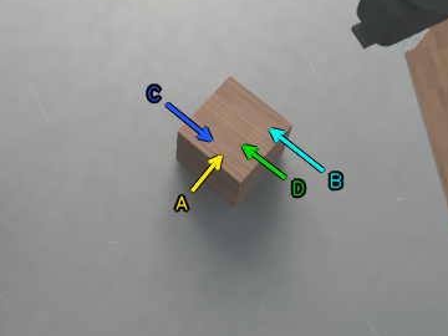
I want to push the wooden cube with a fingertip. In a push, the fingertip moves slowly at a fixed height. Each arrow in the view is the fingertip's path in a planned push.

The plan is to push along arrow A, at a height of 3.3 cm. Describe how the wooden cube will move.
It slides along with almost no turn.
